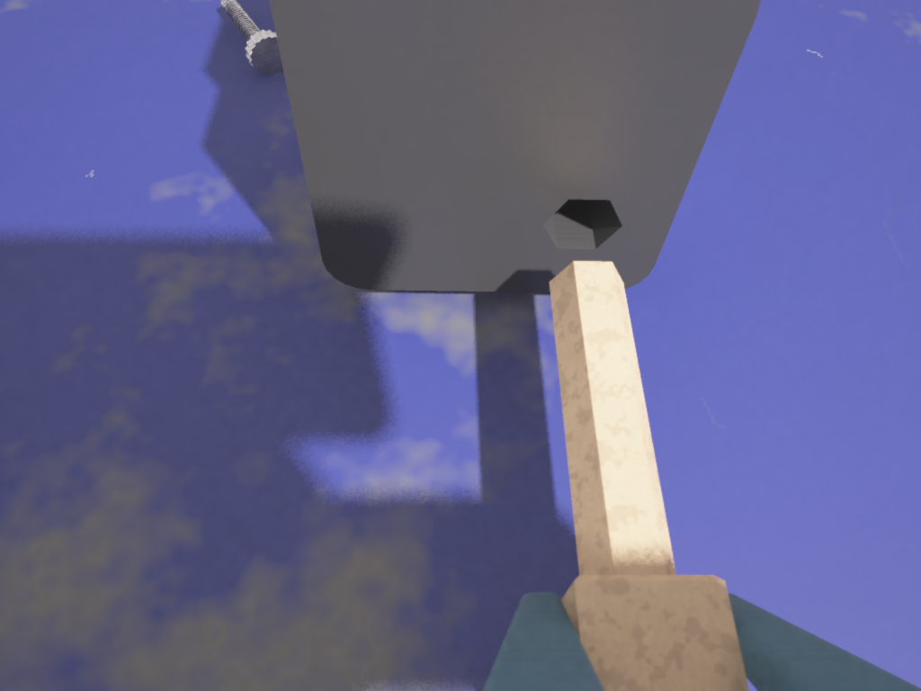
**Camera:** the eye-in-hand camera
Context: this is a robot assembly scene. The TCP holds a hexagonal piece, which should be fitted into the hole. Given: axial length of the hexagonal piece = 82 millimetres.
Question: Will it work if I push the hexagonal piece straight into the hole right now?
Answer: Not yet. Move the hexagonal piece 1 mm right and 3 mm towards the camera. Then push it straight in.
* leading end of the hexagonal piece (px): (586, 281)
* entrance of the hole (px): (582, 225)
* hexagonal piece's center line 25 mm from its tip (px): (602, 396)
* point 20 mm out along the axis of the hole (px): (595, 306)
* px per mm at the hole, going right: 5.2
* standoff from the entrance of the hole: 11 mm
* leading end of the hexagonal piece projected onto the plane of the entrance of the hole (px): (579, 237)
